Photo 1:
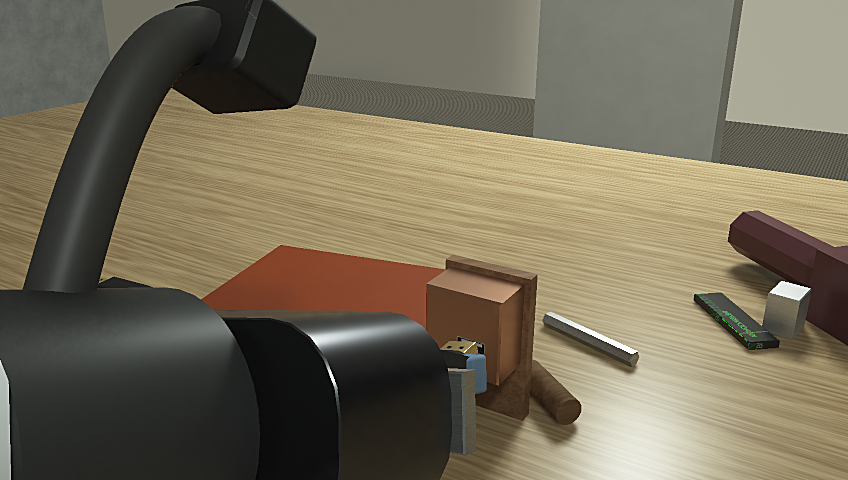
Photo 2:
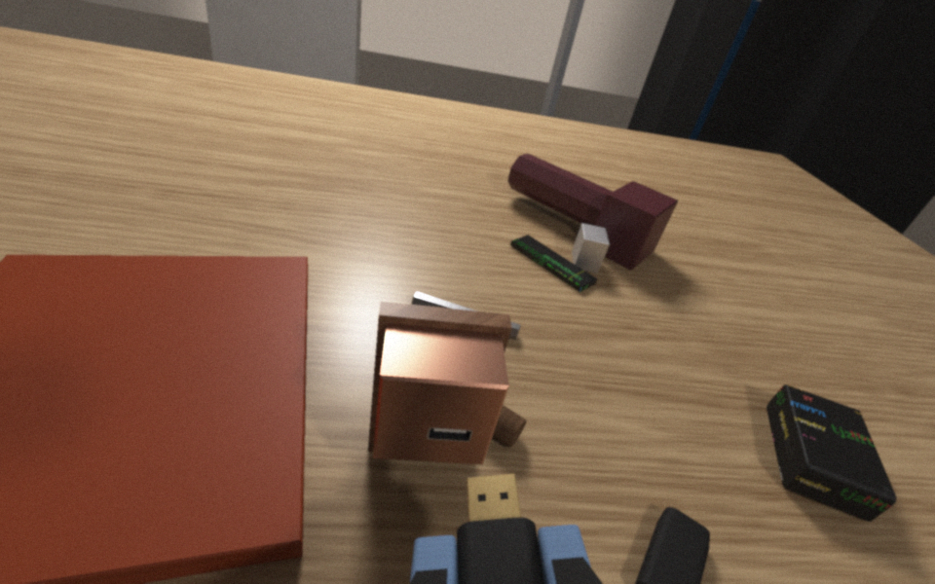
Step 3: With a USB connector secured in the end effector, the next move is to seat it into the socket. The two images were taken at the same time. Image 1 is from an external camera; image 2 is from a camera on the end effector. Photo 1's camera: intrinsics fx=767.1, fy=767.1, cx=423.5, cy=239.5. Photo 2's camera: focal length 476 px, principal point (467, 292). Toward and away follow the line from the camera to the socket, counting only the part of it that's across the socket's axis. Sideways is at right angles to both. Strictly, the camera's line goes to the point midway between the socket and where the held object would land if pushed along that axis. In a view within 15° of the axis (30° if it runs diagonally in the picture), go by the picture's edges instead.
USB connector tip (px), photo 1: (463, 346)
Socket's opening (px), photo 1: (470, 345)
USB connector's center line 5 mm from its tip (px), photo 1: (457, 352)
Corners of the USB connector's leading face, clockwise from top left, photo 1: (449, 340), (476, 341), (478, 352), (451, 351)
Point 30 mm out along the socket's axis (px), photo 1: (433, 378)
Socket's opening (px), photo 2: (449, 434)
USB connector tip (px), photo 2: (491, 479)
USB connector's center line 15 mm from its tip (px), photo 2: (497, 541)
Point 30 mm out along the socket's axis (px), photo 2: (451, 536)
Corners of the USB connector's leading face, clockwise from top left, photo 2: (466, 477), (515, 472), (515, 482), (468, 486)
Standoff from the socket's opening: 22 mm
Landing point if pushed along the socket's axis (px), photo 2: (484, 410)
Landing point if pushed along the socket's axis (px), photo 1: (489, 324)

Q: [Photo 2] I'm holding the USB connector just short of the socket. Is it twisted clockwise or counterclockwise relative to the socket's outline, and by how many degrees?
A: Counterclockwise, 15 degrees.

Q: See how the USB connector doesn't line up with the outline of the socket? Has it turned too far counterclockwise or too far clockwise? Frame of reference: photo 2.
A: counterclockwise

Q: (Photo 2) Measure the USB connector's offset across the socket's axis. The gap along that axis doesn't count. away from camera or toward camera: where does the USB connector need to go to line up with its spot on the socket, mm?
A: away from camera, 10 mm

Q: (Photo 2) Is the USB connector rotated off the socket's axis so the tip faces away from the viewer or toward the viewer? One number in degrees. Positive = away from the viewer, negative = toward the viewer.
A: 0
